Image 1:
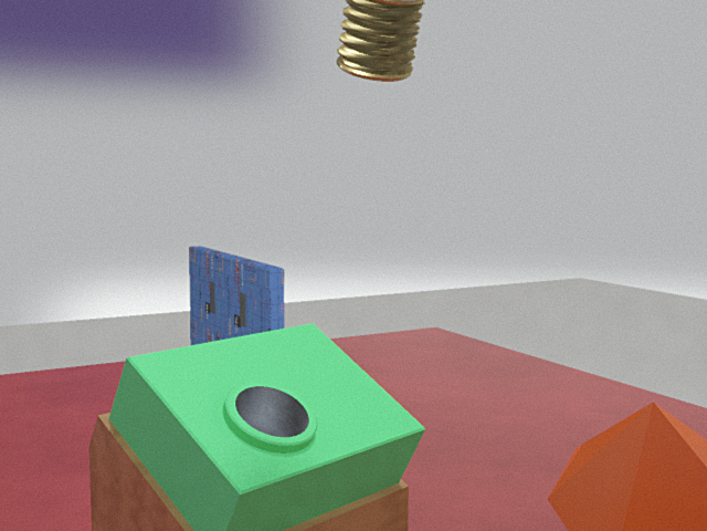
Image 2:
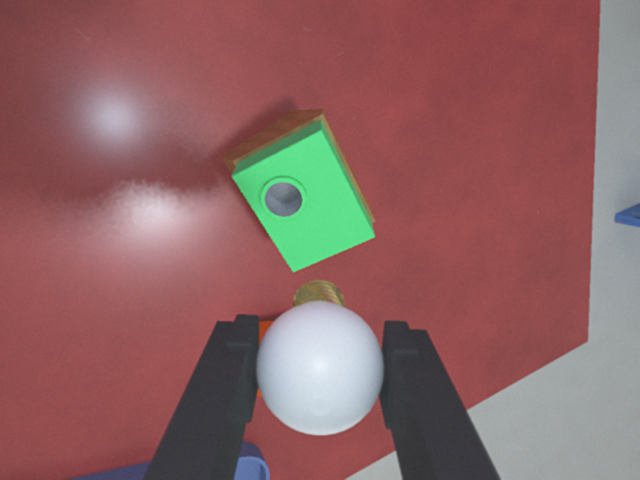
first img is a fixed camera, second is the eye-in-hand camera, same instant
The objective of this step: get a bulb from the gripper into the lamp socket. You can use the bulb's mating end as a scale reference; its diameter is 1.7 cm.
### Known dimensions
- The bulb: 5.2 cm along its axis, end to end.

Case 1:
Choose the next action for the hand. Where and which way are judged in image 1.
Swing the bulb's back end 11 degrees right and 5 degrees to the far side, pivoting on its leading end. Move the bulb 6.3 mm right and 15.5 mm to the near side. Then slide it straight in.
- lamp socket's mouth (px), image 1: (272, 410)
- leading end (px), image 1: (373, 69)
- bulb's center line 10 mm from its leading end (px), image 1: (380, 22)
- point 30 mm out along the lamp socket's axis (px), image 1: (312, 308)
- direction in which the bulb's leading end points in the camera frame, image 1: [-0.14, 0.85, 0.50]
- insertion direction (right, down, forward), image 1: [-0.34, 0.84, 0.42]
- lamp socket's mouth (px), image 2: (283, 199)
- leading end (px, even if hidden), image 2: (318, 302)
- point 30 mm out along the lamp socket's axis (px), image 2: (279, 228)
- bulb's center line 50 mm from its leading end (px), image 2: (320, 402)
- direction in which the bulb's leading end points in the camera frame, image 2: [0.02, -0.30, 0.95]
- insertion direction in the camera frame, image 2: [0.02, -0.50, 0.86]
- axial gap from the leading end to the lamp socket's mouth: 81.4 mm
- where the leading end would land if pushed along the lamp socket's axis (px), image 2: (317, 200)
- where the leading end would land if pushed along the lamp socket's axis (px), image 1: (261, 368)
